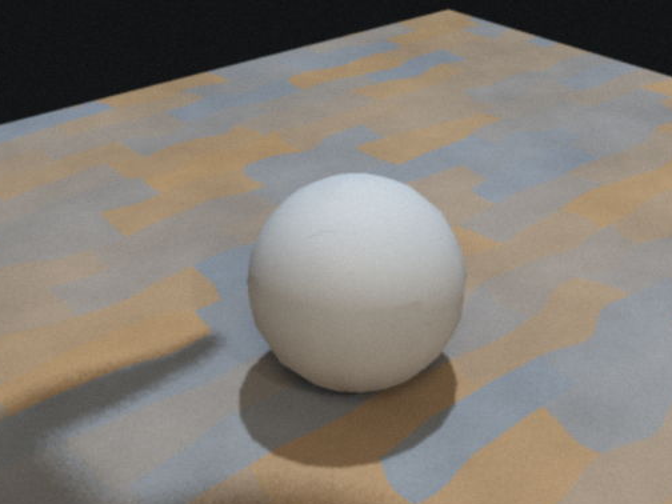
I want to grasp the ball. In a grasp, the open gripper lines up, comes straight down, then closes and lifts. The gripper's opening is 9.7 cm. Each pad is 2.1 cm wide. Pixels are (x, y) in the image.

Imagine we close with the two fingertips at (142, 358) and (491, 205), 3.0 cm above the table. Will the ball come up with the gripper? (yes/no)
yes
